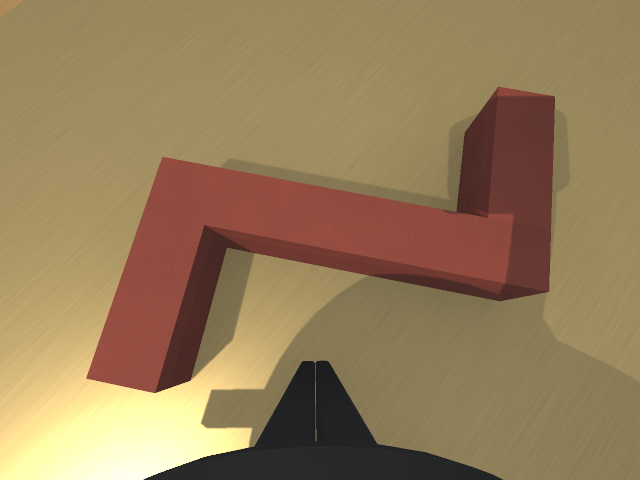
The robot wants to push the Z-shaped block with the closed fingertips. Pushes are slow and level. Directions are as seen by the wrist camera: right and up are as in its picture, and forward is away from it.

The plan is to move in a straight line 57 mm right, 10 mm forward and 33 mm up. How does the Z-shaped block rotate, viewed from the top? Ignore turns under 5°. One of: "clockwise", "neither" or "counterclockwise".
counterclockwise
